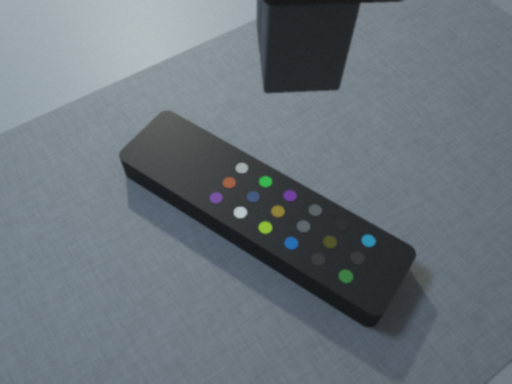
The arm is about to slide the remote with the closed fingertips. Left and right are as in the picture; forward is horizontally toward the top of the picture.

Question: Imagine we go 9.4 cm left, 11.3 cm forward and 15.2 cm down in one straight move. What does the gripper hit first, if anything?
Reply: Nothing
